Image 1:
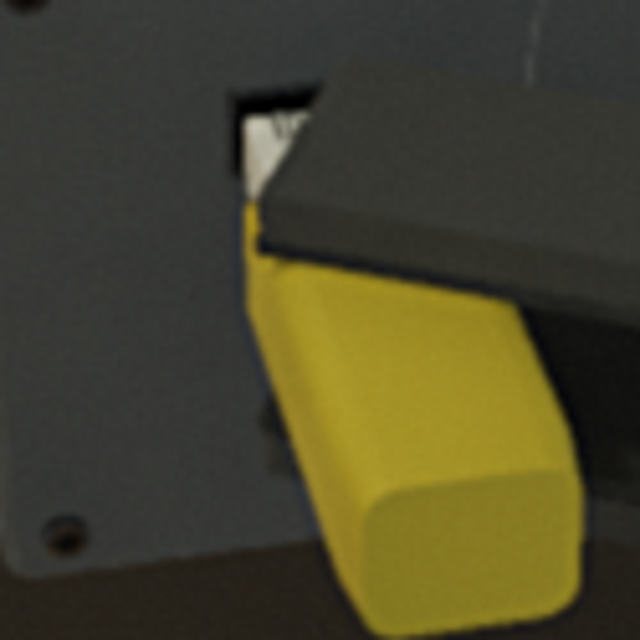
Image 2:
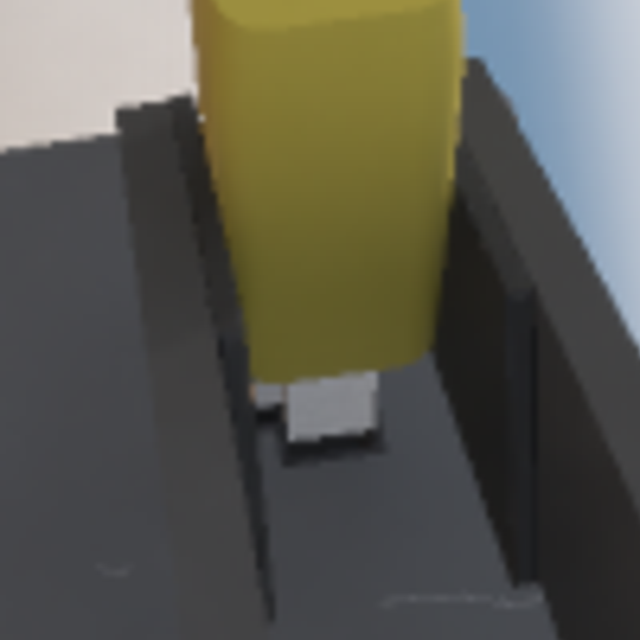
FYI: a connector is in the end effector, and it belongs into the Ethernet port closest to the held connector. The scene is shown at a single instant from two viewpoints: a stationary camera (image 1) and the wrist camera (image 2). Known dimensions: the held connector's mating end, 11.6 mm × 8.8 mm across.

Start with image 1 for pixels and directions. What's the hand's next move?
It's lined up and straight, so push it straight in.
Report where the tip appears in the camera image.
(315, 145)
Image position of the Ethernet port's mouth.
(307, 126)
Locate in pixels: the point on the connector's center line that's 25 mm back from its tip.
(380, 316)
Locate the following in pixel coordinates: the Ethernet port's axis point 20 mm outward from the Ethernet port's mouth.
(358, 259)
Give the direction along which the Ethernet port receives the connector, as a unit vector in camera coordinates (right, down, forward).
[-0.29, -0.61, 0.73]
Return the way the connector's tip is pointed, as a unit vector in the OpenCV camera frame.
[-0.29, -0.61, 0.73]
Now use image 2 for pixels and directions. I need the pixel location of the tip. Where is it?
(319, 370)
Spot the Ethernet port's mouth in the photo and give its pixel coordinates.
(321, 385)
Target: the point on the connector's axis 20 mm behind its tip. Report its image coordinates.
(320, 237)
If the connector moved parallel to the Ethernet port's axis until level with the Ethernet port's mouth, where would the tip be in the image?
(319, 386)
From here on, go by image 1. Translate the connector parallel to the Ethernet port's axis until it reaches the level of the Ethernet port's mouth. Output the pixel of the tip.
(308, 128)
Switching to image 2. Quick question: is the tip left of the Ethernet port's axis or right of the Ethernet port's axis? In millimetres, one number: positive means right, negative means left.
-0.1
